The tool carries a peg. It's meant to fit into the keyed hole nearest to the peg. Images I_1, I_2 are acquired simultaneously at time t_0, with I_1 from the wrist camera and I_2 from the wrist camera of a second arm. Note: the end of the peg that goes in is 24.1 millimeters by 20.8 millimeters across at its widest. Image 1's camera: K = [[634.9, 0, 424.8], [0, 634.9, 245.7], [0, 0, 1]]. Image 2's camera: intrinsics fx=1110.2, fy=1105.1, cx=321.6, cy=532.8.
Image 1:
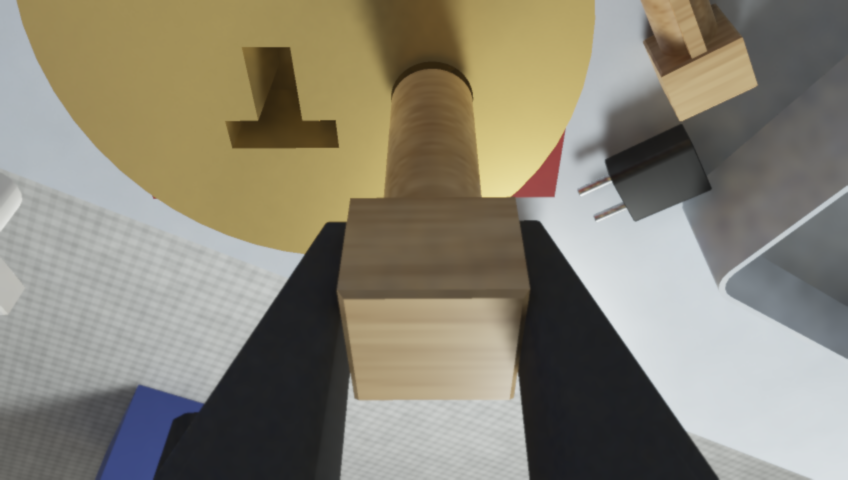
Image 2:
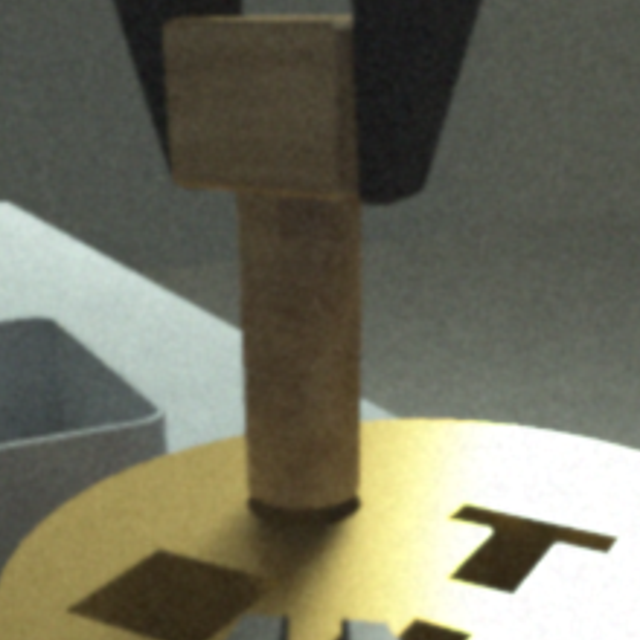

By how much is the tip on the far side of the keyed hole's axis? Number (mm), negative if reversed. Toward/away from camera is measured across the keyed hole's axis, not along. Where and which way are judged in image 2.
-0.2

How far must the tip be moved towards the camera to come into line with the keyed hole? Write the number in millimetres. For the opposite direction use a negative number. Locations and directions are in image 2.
-0.2

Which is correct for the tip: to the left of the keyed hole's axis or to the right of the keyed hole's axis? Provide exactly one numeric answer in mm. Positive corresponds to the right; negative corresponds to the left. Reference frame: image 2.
-0.1
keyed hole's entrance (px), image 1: (432, 99)
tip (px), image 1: (432, 106)
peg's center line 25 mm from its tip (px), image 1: (432, 164)
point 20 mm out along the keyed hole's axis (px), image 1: (431, 143)
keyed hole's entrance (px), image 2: (304, 502)
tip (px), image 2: (303, 485)
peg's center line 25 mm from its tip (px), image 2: (301, 353)
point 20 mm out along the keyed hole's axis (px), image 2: (303, 400)
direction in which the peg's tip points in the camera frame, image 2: [0.01, 0.90, 0.44]
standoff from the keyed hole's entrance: 3.6 mm
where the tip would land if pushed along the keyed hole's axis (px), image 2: (303, 502)
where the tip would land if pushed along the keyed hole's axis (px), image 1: (432, 98)
